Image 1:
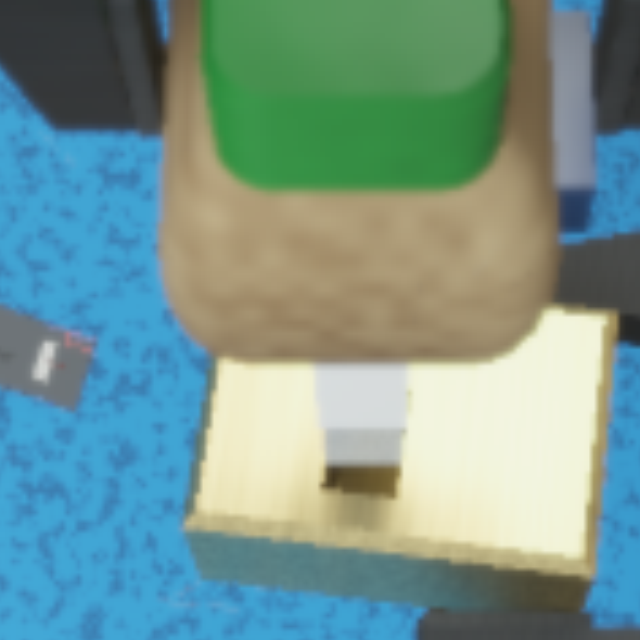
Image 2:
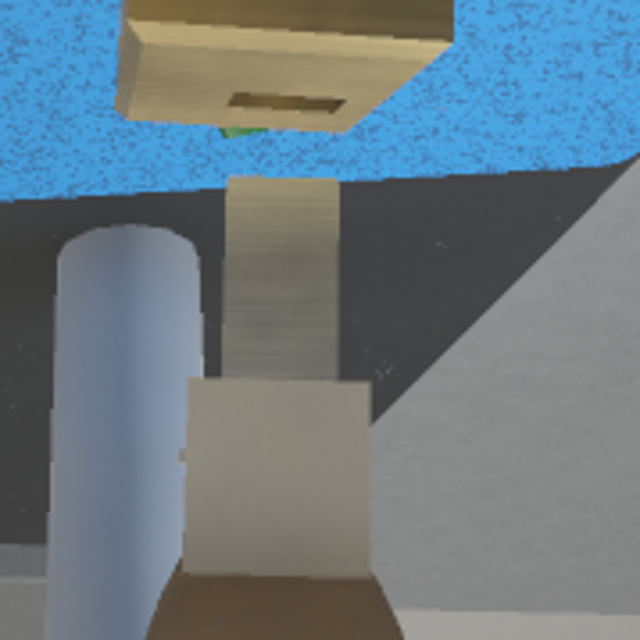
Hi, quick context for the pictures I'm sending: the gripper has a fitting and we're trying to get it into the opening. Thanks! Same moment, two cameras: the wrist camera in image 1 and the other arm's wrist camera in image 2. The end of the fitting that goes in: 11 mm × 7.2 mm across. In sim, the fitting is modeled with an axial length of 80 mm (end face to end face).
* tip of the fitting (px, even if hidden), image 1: (363, 409)
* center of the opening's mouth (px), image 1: (366, 439)
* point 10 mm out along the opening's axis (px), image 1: (363, 403)
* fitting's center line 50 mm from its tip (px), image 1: (359, 171)
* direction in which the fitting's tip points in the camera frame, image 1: [0.05, 0.35, 0.94]
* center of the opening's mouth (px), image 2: (285, 103)
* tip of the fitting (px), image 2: (281, 182)
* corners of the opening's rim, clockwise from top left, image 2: (234, 92), (348, 99), (333, 113), (226, 106)
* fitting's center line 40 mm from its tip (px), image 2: (273, 601)
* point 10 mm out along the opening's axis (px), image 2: (282, 200)
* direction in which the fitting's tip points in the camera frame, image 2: [0.03, -0.98, 0.20]
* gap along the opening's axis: 8.2 mm
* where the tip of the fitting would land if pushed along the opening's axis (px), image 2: (284, 103)
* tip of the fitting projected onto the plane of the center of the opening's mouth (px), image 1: (365, 438)
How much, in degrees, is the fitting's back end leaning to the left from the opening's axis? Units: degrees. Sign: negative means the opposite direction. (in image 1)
-1
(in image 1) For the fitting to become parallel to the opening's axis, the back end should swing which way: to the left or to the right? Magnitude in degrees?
left, 1 degree
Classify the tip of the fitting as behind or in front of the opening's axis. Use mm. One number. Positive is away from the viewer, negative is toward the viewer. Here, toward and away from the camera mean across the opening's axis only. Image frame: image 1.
0.1
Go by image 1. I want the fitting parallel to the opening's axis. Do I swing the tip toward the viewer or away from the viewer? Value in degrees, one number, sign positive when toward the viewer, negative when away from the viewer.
1
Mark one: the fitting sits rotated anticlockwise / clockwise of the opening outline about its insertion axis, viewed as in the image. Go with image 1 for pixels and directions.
anticlockwise
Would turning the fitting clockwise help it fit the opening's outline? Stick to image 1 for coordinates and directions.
Yes.
